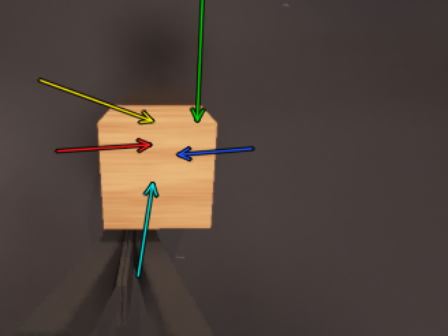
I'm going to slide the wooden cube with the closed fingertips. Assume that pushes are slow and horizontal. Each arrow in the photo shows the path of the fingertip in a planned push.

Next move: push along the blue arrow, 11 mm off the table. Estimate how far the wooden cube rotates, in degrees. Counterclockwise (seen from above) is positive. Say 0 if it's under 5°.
0
